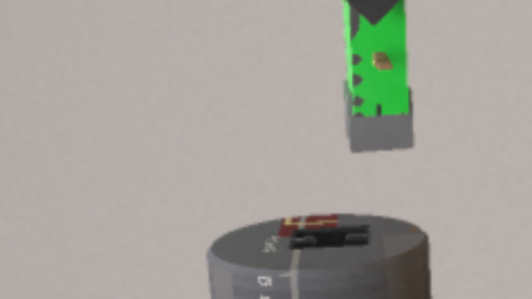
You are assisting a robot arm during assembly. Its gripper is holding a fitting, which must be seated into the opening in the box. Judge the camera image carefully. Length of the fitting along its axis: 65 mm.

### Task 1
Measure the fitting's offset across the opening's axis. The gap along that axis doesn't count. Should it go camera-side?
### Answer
Yes.
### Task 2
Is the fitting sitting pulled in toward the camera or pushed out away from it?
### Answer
Pushed out away from the camera, 10.8 mm.
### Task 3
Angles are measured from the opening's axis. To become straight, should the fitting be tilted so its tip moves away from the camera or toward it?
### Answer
It should be tilted so its tip moves toward the camera.
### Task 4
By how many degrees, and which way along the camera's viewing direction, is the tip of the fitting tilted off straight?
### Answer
7° away from the camera
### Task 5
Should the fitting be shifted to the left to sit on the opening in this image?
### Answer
Yes
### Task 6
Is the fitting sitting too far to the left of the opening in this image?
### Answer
No
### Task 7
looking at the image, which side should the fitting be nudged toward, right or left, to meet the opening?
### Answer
left
